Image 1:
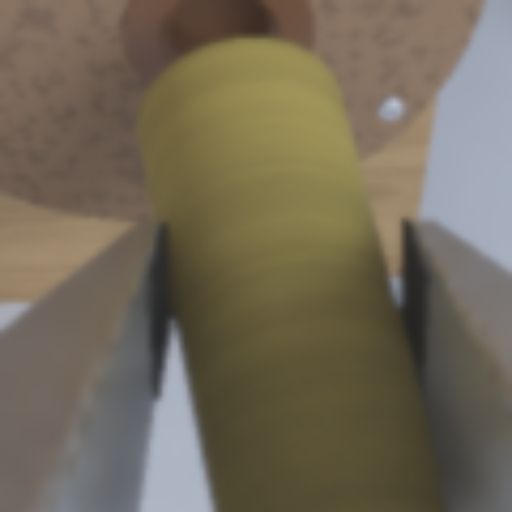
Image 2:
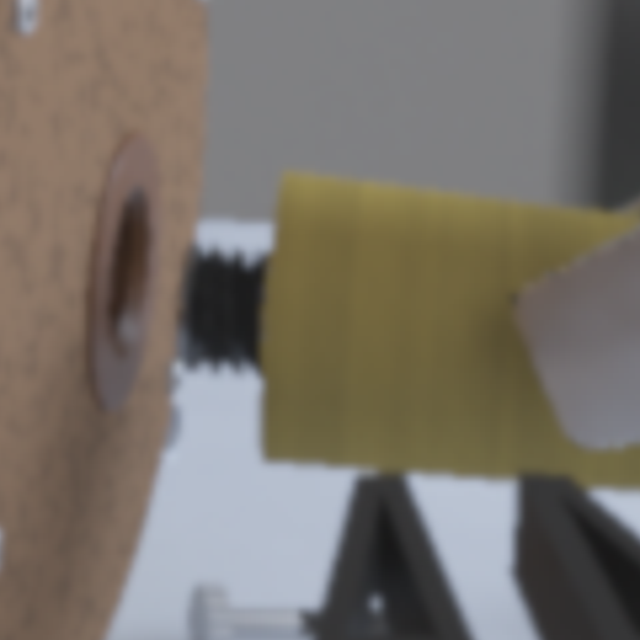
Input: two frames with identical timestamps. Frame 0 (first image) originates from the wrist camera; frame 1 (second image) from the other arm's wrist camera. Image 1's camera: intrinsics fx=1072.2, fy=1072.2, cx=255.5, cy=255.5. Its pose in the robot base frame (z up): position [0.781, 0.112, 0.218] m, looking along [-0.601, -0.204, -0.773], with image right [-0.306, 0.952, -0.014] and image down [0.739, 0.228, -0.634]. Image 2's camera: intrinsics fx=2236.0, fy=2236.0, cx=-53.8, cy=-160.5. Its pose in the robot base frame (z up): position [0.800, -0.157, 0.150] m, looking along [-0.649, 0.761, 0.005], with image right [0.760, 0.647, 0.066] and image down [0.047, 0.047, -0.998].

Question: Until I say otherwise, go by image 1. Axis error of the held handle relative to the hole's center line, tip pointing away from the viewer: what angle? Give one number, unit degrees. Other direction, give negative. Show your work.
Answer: Tip at (230, 78)
50 mm back along its center line: (285, 315)
If it were straight, that would be at (250, 319)
The difference has a component of 0.0 px toward the viewer
At about 4.27 px/mm, that's 0.0 / 4.27 = 0.0 mm
Its rear end leans asin(0.0 / 50) = 0° that way
Final answer: 0
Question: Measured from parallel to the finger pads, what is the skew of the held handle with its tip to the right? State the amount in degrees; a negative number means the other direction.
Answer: -10
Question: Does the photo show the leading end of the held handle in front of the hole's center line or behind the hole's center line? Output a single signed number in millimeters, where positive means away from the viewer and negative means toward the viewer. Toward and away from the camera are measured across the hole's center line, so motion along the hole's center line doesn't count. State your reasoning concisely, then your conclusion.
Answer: Image 1: tip at (230, 78), hole at (219, 38)
Image 2: tip at (184, 305), hole at (130, 271)
Let g be the gap along the axis, d the offset away from image 1's camera, and s the offset to the right in image 1
s ≈ 1.2 mm
In image 1 it looks 6.7 mm out along the axis: 0.63 g + 0.78 d = 6.7
In image 2 it looks 6.7 mm out along the axis: 0.97 g + 0.05 d + 0.22 s = 6.7
Solving: g = 6.5 mm, d = 3.4 mm
Final answer: 3.4
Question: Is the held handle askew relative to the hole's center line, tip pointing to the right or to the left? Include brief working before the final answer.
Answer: Tip at (230, 78)
50 mm back along its center line: (285, 315)
If it were straight, that would be at (250, 319)
The difference has a component of 35.3 px to the right
At about 7.24 px/mm, that's 35.3 / 7.24 = 4.9 mm
Its rear end leans asin(4.9 / 50) = 6° that way, so its tip points to the left
Final answer: Left
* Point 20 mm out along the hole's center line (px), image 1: (226, 120)
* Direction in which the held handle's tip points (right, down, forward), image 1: [-0.17, -0.76, 0.63]
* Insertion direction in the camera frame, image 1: [-0.07, -0.77, 0.63]
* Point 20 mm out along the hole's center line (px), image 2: (298, 293)
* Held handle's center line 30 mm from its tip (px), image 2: (444, 333)
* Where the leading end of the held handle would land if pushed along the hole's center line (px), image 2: (130, 298)
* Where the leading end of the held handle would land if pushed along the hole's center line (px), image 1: (227, 53)
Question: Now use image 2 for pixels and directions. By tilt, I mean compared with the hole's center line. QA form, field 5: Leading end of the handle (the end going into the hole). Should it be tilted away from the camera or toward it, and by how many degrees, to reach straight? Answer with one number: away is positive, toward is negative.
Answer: 5°
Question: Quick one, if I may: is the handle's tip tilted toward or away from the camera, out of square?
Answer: Toward
